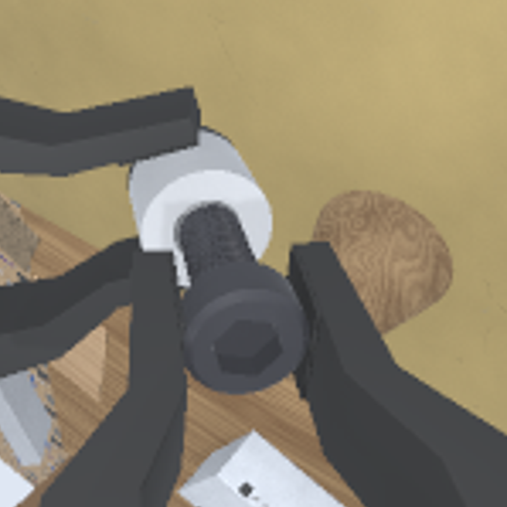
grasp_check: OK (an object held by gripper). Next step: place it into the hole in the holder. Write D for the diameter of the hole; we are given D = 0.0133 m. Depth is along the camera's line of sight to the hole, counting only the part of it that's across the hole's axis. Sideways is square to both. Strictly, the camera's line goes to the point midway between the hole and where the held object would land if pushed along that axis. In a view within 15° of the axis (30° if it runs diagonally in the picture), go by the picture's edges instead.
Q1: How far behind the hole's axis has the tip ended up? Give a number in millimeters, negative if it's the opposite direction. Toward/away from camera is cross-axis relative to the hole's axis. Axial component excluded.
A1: -1.9

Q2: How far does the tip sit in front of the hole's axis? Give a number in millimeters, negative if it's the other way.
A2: 1.9

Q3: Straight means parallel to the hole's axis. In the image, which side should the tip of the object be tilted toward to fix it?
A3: Left

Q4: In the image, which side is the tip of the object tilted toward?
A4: Right

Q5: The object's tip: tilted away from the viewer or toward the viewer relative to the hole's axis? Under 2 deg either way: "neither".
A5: away

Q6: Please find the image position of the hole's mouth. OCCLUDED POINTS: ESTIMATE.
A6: (207, 231)

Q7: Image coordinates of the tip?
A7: (209, 232)

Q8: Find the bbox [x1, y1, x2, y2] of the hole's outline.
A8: [173, 200, 240, 261]

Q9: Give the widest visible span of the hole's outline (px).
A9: 69

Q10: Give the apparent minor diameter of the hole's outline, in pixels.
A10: 59

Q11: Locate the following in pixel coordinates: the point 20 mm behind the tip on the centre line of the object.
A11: (226, 284)

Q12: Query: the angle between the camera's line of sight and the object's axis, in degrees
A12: 27.0

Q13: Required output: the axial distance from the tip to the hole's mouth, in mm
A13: 4.0

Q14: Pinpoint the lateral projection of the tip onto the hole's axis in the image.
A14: (211, 240)

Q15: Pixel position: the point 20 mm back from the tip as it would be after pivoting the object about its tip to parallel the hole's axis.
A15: (233, 287)

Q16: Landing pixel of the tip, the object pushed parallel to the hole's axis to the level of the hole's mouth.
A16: (205, 222)
